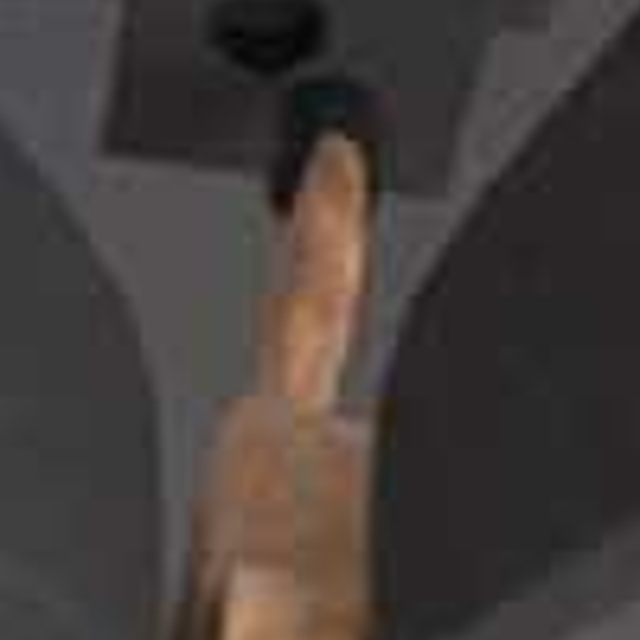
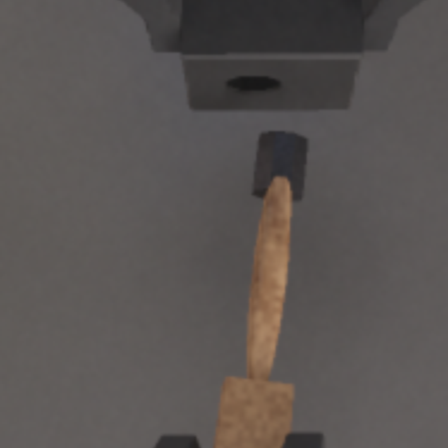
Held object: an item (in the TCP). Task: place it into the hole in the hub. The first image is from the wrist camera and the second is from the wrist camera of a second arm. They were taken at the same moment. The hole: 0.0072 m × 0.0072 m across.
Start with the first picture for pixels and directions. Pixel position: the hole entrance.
[267, 32]

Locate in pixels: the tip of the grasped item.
[333, 116]

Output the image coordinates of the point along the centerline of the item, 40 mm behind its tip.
[276, 550]

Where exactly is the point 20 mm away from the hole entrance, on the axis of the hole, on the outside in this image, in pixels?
[274, 232]

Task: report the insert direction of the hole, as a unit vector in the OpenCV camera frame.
[0.00, -0.72, 0.69]

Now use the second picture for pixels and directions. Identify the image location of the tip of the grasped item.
[283, 138]

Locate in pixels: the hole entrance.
[253, 85]

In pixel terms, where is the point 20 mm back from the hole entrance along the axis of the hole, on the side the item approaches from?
[253, 225]

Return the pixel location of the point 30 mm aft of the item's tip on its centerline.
[259, 360]

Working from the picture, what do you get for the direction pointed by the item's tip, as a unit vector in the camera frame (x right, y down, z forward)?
[0.11, -0.91, 0.39]

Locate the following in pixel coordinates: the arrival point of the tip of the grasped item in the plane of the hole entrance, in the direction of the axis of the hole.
[282, 84]

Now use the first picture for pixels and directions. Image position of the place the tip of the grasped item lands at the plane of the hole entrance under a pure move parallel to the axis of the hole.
[329, 41]

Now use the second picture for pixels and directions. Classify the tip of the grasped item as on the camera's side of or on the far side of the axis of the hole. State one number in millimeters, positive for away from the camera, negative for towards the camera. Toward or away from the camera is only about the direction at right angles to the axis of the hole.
0.1

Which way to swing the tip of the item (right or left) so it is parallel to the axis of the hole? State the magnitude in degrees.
left, 7°

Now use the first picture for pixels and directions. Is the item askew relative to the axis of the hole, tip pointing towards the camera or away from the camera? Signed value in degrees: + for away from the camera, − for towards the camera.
2

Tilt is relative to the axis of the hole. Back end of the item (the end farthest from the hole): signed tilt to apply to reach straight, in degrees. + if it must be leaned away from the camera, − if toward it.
2°
